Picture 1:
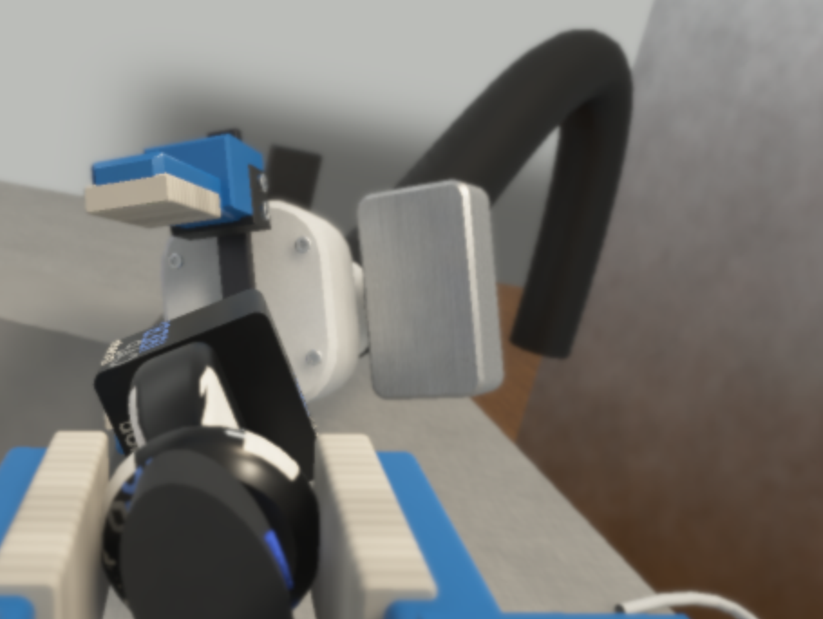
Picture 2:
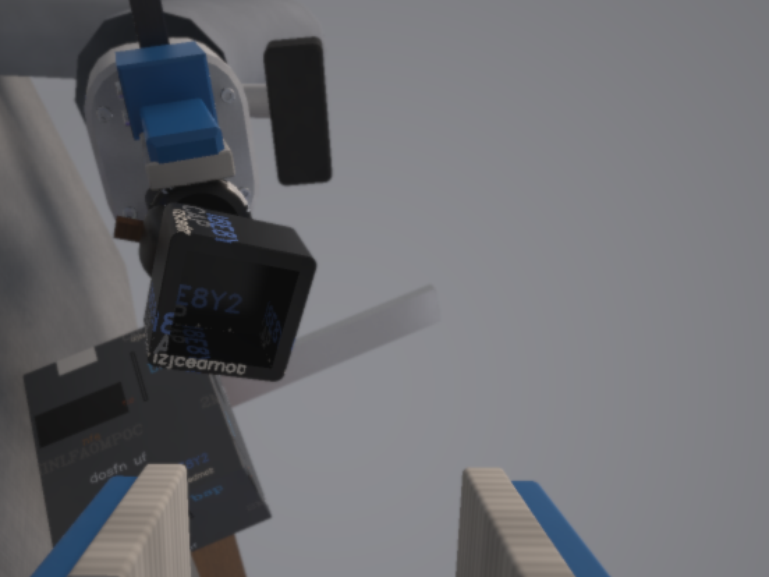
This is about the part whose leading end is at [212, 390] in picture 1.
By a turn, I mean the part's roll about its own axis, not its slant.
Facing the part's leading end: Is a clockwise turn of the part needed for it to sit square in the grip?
No

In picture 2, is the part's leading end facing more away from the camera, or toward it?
Toward

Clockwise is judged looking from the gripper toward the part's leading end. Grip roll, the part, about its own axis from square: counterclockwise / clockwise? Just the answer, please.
Counterclockwise
